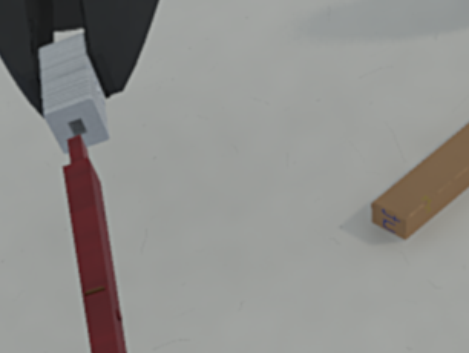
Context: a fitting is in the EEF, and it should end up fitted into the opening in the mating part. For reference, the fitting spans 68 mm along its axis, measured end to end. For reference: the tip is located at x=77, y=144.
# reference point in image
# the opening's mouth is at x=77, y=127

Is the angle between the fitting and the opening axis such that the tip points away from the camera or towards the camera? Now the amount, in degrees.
Away, 3 degrees
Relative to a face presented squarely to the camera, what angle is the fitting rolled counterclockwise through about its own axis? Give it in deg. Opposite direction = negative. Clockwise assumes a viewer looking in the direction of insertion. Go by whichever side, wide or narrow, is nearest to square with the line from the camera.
14
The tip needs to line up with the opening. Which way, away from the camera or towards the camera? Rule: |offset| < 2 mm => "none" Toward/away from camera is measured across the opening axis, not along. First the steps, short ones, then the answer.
Tip at x=77, y=144, opening at x=77, y=127
Gap along the axis ≈ 16.6 mm
Pushed straight in, it lands at x=71, y=88
Its miss has a component of 39.3 px towards the camera
Scale that way ≈ 3.58 px/mm
Offset = 39.3 / 3.58 = 11.0 mm
=> Away
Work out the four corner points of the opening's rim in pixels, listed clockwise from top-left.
x=67, y=122, x=80, y=118, x=87, y=132, x=74, y=136
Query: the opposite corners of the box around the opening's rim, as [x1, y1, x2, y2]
[67, 118, 87, 136]
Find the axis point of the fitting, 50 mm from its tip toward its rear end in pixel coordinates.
x=108, y=348
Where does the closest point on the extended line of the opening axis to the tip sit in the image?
x=83, y=181
